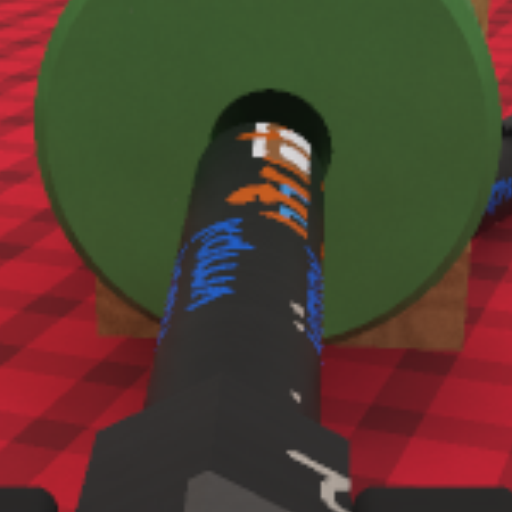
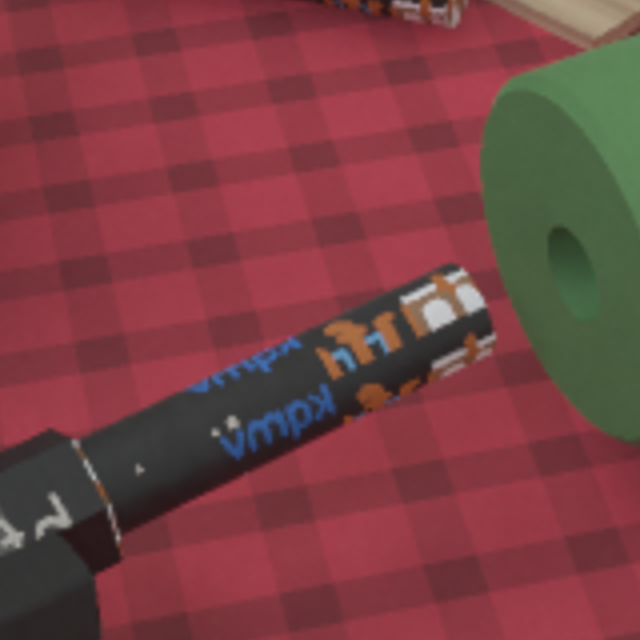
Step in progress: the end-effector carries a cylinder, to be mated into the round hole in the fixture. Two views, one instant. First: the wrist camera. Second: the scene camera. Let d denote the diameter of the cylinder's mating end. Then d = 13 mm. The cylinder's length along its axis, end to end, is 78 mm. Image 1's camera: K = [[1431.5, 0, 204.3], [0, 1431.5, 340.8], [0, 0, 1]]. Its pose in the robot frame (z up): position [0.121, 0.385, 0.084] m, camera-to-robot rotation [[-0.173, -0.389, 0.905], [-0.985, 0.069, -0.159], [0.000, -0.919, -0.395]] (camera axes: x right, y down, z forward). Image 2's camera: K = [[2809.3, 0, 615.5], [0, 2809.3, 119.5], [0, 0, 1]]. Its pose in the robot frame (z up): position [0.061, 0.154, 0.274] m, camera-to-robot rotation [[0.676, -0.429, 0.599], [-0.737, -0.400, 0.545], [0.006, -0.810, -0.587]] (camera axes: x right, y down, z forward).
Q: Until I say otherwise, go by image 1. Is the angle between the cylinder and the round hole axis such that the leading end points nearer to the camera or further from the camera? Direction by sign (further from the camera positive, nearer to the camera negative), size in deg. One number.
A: -5
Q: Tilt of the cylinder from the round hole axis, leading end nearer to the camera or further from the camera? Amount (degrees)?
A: 5° nearer
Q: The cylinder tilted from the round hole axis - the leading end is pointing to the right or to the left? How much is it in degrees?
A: 3° left
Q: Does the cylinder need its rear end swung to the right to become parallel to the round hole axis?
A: no
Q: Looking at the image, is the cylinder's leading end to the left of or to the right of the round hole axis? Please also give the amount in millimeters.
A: 0.3 mm left
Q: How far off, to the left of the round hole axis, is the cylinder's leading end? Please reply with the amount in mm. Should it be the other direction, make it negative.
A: 0.3
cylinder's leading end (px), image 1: (259, 184)
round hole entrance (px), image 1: (270, 150)
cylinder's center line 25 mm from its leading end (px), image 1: (246, 296)
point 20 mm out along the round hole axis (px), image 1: (256, 205)
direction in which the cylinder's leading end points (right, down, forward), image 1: [0.08, -0.48, 0.87]
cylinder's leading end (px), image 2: (469, 307)
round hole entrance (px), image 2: (573, 274)
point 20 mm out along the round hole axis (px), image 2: (439, 324)
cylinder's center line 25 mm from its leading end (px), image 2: (299, 390)
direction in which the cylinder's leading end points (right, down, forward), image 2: [0.84, -0.39, 0.39]
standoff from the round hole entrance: 15.6 mm
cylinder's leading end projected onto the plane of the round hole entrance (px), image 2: (573, 268)
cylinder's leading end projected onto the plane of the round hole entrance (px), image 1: (269, 142)
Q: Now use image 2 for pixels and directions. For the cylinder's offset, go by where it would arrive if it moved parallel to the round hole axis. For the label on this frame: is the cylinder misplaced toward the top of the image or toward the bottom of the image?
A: Top
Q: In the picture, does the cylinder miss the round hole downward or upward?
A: It misses upward in the picture.
